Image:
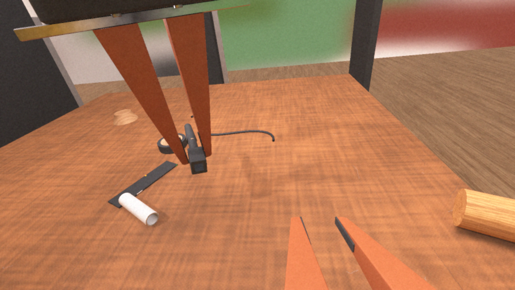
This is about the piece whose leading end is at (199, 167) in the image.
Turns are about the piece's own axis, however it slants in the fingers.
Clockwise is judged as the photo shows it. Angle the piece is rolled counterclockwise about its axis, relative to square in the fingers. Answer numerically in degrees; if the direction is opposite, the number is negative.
-10

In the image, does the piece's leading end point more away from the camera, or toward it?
toward
